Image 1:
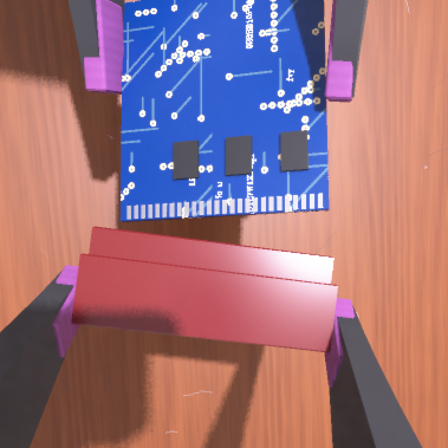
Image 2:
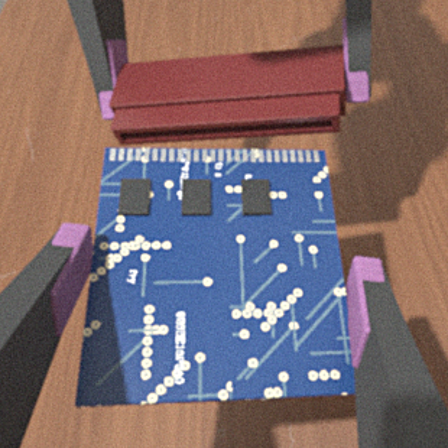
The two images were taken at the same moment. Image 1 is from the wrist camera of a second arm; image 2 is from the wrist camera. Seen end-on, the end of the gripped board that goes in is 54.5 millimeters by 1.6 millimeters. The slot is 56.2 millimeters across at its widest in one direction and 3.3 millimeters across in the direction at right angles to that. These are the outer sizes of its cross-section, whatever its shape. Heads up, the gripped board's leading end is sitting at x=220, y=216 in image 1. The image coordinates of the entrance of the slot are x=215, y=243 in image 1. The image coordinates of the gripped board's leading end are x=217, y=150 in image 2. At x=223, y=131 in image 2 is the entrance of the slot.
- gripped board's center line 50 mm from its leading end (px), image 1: x=219, y=28
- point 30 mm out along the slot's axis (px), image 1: x=230, y=127
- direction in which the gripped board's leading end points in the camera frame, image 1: [0.01, 1.00, -0.08]
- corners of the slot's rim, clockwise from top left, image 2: x=118, y=133, x=331, y=120, x=332, y=129, x=123, y=141
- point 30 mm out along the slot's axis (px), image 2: x=207, y=230
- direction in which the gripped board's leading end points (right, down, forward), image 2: [-0.07, -0.86, 0.51]
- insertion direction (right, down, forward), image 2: [0.07, -0.84, 0.54]
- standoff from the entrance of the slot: 6.9 mm
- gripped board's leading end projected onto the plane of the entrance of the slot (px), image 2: x=221, y=129
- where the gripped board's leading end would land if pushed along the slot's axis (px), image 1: x=217, y=243

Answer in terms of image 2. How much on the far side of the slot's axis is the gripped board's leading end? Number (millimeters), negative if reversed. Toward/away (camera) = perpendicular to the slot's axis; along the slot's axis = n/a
-0.4

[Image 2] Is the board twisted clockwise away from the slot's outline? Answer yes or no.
Yes

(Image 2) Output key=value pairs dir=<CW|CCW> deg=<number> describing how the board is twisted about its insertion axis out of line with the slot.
dir=CW deg=15

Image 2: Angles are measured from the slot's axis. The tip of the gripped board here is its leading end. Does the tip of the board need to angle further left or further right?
Further right

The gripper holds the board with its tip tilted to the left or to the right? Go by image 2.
The tip is tilted to the left.

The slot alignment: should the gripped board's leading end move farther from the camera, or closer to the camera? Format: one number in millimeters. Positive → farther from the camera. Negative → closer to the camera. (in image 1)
0.6
